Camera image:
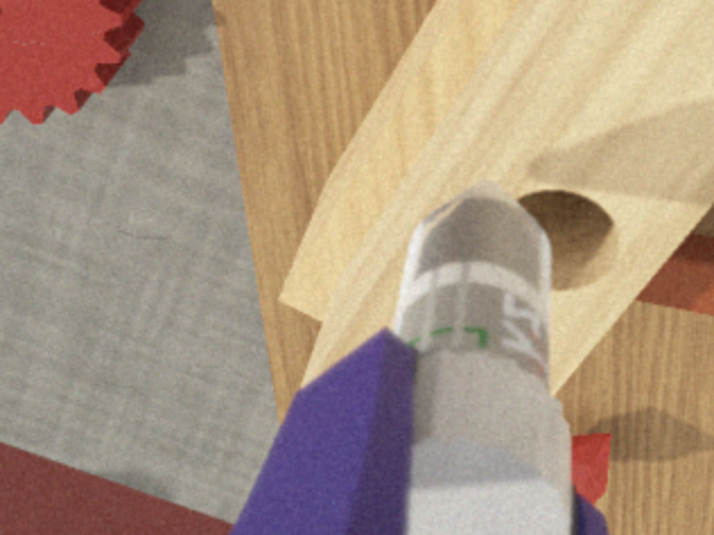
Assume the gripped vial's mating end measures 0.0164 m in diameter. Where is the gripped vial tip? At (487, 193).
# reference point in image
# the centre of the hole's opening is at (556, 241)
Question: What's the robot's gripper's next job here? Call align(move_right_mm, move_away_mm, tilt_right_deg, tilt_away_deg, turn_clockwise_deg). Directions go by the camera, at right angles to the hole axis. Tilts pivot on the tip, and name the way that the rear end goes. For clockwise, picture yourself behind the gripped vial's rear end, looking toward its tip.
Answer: align(9.9, 9.2, -3, 5, 0)
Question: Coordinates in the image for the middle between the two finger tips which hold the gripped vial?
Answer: (455, 445)
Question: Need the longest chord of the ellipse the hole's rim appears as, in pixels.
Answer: 127
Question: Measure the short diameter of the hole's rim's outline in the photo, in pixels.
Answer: 101
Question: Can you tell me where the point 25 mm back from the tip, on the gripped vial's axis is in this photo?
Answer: (474, 310)
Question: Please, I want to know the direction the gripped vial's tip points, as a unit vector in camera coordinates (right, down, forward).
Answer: [0.00, -0.44, 0.90]
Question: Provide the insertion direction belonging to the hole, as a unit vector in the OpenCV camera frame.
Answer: [0.07, -0.51, 0.86]
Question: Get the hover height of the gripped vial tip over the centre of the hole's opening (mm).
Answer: 4.6
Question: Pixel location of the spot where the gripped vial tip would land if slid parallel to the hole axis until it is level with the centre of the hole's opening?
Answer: (491, 173)
